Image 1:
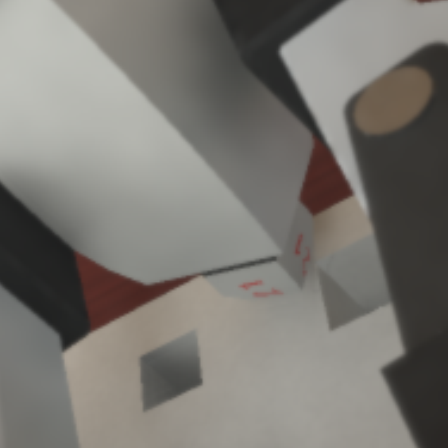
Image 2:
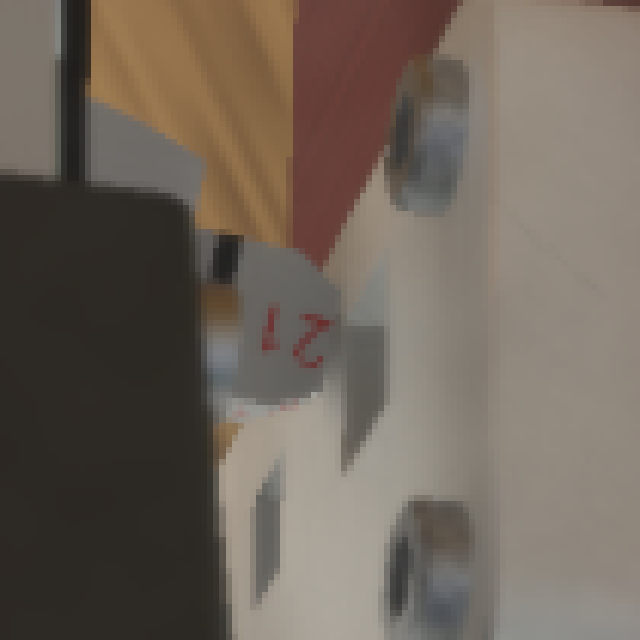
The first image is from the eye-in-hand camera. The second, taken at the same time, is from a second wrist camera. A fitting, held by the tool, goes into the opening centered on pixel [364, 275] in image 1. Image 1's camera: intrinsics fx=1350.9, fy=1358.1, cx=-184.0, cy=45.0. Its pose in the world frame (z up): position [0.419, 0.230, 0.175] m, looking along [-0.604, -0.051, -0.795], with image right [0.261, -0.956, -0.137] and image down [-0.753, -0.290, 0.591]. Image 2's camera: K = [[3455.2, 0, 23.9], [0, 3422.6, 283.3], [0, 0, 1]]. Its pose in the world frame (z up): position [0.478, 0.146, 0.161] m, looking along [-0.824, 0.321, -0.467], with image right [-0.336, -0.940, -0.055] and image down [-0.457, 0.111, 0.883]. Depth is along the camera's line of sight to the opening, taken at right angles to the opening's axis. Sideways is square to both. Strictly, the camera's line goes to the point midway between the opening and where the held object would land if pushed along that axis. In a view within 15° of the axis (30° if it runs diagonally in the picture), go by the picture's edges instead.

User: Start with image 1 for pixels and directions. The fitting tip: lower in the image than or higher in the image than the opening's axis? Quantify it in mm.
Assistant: 4.3 mm lower

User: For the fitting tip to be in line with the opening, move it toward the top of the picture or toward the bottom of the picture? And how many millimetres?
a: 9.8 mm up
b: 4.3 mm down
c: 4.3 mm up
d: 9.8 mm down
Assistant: c

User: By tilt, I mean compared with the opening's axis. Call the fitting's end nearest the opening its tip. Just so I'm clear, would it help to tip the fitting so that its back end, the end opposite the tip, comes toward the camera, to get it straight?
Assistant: Yes

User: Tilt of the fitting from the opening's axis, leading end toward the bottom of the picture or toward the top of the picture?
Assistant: down

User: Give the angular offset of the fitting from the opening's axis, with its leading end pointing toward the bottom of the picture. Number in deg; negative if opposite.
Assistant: +3

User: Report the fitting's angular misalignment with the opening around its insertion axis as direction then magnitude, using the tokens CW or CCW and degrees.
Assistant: CW 19

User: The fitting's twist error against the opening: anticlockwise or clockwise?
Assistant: The twist error is clockwise.

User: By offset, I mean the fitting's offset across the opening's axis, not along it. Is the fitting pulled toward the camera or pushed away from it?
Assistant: pushed

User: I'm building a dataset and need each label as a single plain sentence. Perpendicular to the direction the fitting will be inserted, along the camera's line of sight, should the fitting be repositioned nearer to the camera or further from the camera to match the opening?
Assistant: It should be repositioned nearer to the camera.

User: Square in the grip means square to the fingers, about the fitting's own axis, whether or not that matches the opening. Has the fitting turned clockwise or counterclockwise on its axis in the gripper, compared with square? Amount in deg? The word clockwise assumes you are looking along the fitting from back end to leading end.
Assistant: 28° clockwise

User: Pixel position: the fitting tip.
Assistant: [283, 273]

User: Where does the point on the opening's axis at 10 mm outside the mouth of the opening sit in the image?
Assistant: [287, 200]

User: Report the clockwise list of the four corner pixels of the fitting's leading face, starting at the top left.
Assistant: [266, 257], [314, 246], [302, 290], [253, 300]

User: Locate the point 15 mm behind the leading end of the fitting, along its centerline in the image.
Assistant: [171, 152]

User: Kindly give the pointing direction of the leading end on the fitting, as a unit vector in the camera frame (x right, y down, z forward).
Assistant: [0.68, 0.68, 0.27]

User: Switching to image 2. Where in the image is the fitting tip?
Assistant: [320, 349]

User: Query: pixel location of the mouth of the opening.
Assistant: [364, 362]

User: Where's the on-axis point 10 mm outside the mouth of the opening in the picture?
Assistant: [128, 333]

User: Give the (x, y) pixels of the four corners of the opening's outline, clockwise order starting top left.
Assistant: [387, 243], [386, 404], [342, 478], [344, 322]

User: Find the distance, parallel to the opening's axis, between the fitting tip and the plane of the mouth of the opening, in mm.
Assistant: 0.4 mm

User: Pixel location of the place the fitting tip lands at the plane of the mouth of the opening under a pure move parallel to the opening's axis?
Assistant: [329, 350]

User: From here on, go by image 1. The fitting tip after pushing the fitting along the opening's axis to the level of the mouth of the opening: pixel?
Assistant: [286, 276]

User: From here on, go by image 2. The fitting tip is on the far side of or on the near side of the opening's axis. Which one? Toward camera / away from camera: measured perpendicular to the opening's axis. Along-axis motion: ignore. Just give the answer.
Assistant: far side

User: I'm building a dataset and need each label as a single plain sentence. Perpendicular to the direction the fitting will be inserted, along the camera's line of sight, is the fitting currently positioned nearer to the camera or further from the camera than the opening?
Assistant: It is positioned further from the camera.

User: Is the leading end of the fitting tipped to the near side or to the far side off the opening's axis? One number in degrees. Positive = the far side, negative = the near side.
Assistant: -2

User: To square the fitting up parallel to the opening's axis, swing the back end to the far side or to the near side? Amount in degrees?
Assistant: 2° to the near side
